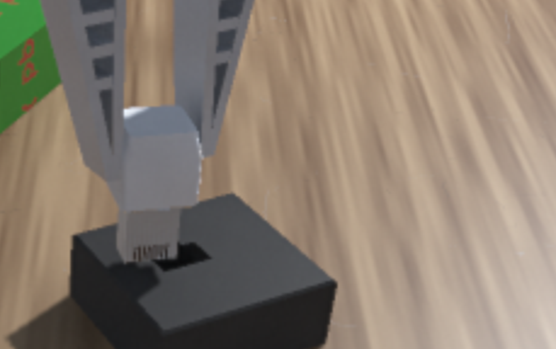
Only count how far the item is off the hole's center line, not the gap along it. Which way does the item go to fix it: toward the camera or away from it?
Away from the camera, 5 mm.
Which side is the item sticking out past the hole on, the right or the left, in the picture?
left
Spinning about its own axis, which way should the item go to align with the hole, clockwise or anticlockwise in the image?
It should go anticlockwise.
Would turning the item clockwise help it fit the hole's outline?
No.
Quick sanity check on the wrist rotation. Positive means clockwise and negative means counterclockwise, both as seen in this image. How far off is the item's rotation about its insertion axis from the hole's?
15°
